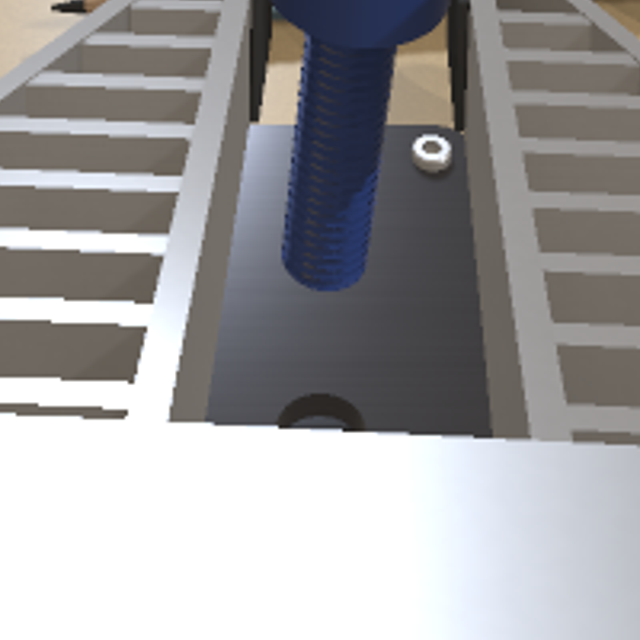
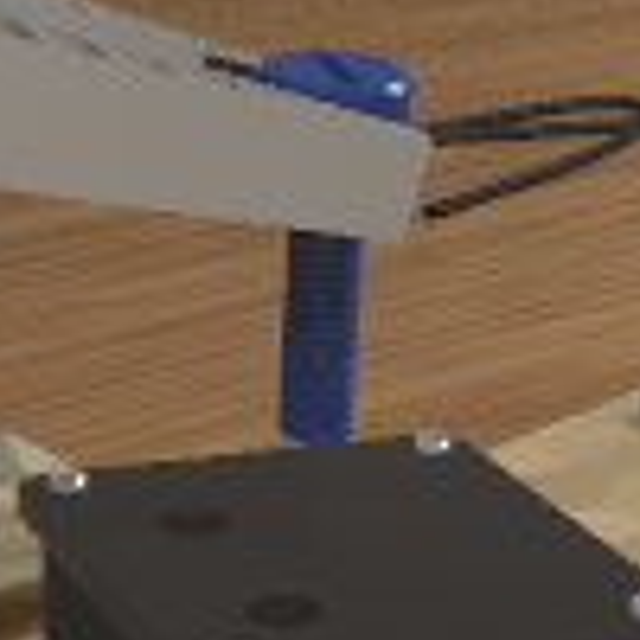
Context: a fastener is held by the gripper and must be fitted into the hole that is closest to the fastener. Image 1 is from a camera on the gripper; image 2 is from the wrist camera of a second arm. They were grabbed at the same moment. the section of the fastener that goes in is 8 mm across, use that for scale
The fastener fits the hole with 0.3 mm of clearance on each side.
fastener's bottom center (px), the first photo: [323, 259]
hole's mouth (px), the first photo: [320, 431]
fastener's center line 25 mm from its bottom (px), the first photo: [350, 45]
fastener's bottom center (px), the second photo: [314, 431]
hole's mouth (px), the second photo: [284, 610]
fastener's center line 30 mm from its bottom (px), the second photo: [330, 149]
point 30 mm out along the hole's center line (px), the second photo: [291, 333]
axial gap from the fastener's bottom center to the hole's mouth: 19 mm
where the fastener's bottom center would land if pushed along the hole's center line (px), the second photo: [309, 607]
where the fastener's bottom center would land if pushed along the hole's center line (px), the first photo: [321, 407]
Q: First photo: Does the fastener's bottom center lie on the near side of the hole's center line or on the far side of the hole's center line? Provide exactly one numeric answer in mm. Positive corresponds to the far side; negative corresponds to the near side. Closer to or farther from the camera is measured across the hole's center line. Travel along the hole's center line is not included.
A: +3
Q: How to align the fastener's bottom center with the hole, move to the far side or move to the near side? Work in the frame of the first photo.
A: near side
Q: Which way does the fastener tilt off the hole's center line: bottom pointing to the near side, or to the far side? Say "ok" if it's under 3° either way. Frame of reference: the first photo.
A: ok
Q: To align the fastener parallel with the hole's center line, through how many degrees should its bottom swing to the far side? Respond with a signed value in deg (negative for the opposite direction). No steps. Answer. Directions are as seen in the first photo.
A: -0.2
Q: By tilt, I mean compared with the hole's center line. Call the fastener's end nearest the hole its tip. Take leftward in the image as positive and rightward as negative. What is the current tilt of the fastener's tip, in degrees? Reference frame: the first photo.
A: 4.4°
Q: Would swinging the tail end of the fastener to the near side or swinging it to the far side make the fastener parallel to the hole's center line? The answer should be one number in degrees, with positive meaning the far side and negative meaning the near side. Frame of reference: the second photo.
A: +4.2
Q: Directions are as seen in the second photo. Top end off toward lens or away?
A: toward
